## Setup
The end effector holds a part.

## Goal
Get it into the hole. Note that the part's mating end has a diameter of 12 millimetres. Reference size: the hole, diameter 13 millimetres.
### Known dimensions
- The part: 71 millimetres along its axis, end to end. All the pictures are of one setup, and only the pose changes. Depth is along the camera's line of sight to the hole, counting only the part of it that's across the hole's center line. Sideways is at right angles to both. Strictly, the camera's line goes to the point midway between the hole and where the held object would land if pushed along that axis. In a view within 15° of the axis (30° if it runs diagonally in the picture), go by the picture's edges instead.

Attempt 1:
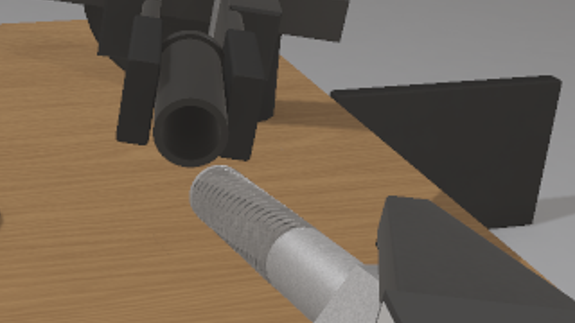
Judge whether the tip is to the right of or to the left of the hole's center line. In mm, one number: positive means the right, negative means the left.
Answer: 4.7
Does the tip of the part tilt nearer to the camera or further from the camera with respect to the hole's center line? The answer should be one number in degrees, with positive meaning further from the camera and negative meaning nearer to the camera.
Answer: 6
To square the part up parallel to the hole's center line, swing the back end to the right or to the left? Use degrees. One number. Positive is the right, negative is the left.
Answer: -21
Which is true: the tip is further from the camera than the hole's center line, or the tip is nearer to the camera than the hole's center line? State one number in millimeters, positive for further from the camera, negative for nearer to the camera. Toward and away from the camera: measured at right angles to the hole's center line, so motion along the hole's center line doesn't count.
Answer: 1.5
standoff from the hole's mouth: 26.6 mm

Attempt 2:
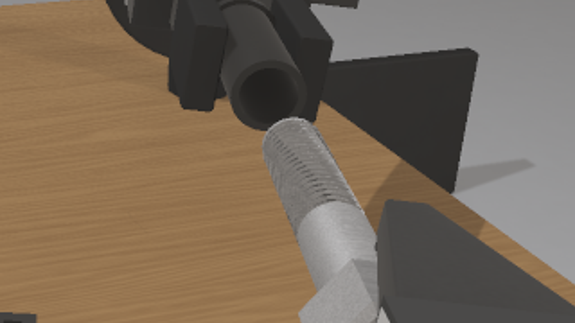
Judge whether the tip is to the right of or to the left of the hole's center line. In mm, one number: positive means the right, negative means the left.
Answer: 0.0
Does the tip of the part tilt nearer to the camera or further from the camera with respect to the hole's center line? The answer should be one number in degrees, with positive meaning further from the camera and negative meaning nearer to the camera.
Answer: 0
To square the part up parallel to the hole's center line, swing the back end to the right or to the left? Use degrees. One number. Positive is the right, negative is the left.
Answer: 0
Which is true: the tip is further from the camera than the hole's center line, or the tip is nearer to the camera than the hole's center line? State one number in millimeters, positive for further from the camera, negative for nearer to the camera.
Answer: 0.0
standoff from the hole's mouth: 25.4 mm

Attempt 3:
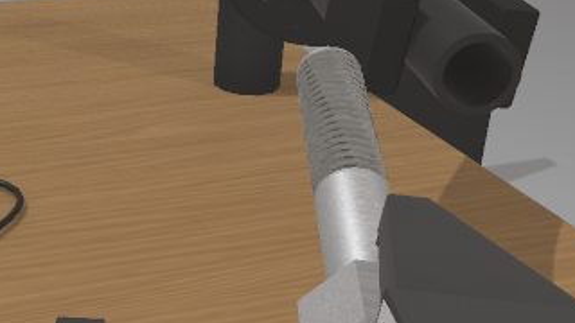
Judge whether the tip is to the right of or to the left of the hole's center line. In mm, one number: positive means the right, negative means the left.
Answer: -28.6
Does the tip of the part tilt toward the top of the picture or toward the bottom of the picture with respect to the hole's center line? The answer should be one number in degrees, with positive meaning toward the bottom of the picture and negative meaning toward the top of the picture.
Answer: -14
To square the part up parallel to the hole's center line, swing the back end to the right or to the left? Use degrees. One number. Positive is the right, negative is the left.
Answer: 5
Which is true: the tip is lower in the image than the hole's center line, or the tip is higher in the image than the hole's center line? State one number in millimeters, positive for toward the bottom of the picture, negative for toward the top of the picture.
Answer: -1.1
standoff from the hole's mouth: 1.5 mm

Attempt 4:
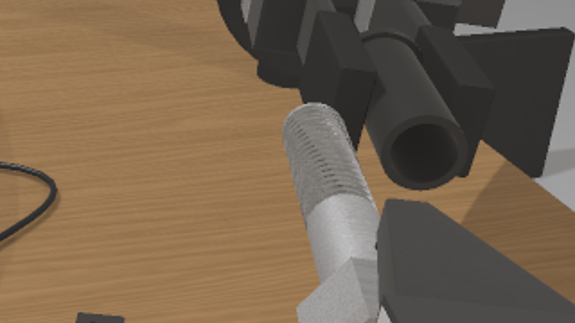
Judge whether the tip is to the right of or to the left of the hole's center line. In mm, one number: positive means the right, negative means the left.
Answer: -17.6
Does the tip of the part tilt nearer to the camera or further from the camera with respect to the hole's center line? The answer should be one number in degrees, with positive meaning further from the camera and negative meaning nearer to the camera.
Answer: -1
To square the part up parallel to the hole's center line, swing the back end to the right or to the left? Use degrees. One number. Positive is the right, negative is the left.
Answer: 0
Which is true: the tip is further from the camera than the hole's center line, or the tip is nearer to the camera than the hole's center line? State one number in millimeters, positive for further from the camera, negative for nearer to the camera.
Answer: -14.8
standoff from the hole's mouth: 2.3 mm

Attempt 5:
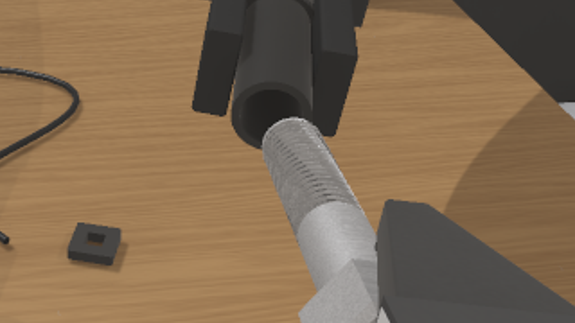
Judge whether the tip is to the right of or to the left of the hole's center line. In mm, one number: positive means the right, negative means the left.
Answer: 4.0
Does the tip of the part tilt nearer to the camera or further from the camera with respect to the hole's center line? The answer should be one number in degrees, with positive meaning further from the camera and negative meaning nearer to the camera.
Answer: 8
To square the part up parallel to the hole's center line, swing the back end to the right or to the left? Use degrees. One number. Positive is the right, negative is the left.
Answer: -11
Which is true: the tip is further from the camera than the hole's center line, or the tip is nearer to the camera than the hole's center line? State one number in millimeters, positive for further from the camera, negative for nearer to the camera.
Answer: -0.9
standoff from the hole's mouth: 11.6 mm

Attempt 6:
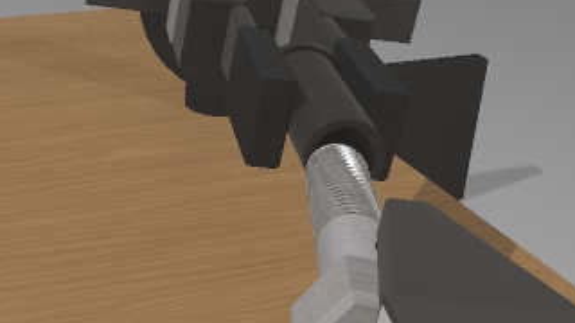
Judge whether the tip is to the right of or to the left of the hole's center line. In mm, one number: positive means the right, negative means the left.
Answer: -2.8
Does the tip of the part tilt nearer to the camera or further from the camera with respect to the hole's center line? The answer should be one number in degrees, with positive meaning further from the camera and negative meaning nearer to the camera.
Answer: 9
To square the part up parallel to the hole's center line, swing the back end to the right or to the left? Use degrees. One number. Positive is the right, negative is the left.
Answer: 5
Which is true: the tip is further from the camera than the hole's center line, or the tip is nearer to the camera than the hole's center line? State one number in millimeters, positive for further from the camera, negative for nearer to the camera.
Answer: -2.5
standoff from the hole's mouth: 8.0 mm

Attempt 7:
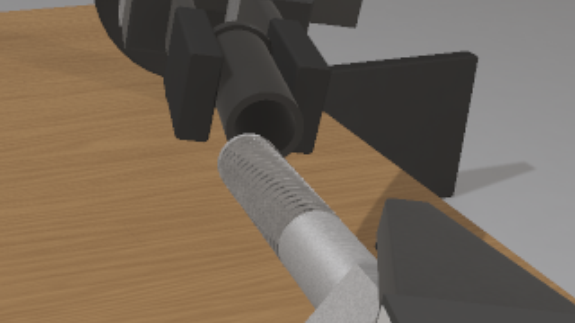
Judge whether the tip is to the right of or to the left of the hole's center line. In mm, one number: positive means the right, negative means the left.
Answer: -5.9
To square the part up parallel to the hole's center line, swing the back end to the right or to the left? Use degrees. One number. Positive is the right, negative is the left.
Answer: -9
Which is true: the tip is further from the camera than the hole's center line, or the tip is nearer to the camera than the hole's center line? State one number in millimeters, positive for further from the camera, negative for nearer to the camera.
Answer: -3.8
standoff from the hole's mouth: 18.4 mm
